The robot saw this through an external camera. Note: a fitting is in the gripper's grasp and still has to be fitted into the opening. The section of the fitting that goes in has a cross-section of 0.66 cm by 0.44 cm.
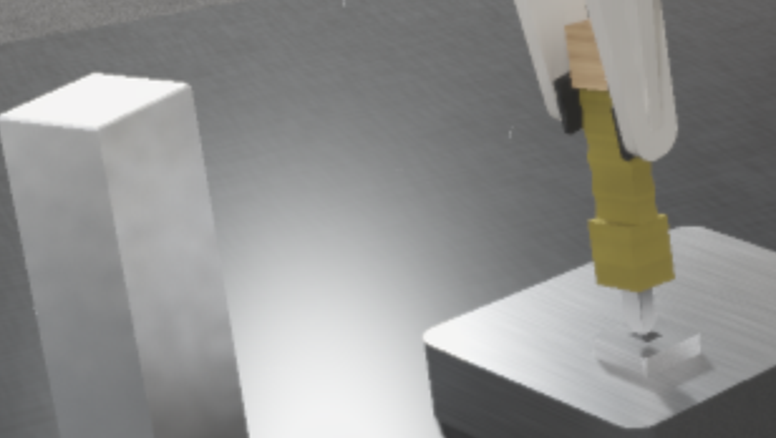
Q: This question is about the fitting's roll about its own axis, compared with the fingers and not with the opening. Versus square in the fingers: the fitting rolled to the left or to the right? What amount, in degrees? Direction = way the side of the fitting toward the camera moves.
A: Can't tell exactly from this view: somewhere between 37 degrees left and 5 degrees right. A closer look or another angle would help.

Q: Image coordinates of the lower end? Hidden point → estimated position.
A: x=642, y=331

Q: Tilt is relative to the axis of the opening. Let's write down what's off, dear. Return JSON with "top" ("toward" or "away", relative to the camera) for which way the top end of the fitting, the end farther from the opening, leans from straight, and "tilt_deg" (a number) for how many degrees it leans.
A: {"top": "away", "tilt_deg": 8}

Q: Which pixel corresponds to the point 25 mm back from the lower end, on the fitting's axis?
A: x=629, y=230

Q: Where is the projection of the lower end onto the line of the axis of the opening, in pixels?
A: x=644, y=324

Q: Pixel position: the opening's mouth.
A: x=645, y=335

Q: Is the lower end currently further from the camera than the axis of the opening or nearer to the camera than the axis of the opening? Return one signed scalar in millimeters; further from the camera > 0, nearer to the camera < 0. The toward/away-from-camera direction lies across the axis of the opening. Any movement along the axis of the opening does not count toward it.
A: -3.8

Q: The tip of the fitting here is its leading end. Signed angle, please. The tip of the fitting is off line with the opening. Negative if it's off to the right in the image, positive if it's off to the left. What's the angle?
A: -2°

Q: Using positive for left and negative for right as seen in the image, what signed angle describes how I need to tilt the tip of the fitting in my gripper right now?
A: 2°

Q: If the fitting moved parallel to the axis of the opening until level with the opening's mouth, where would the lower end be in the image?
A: x=643, y=342

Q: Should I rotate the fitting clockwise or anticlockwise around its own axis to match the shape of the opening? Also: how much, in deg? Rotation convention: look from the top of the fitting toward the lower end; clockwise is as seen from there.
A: Unclear from this view: somewhere between 12 degrees clockwise and 30 degrees anticlockwise. I'd look again from closer, or from another side.

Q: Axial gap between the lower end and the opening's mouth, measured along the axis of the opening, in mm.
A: 2.7 mm
